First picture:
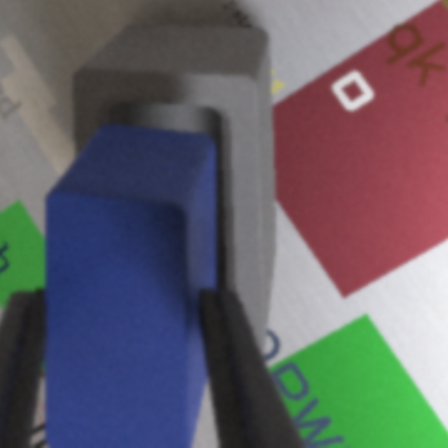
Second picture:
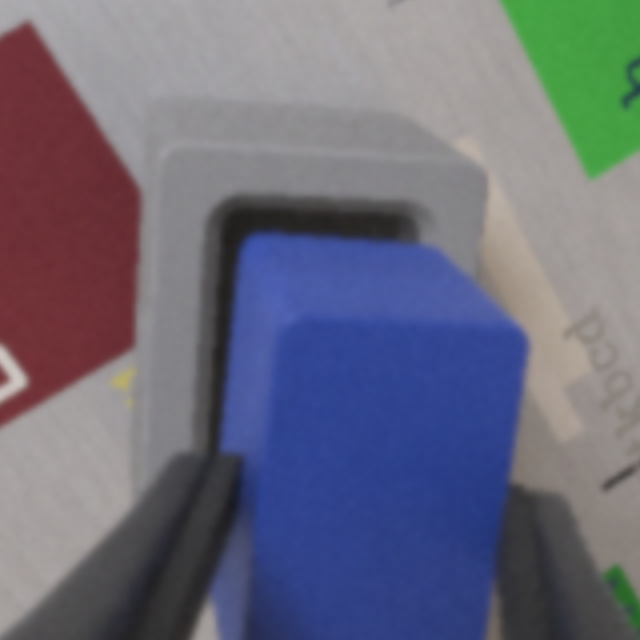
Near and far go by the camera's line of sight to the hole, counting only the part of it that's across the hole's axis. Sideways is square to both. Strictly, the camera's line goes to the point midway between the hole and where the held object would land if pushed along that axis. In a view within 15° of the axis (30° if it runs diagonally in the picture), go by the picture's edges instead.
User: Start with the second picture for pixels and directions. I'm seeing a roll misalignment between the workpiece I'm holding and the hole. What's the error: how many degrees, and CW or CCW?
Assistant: 1.9° CW
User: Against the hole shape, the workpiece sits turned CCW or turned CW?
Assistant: CW
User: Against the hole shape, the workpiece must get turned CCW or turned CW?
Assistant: CCW
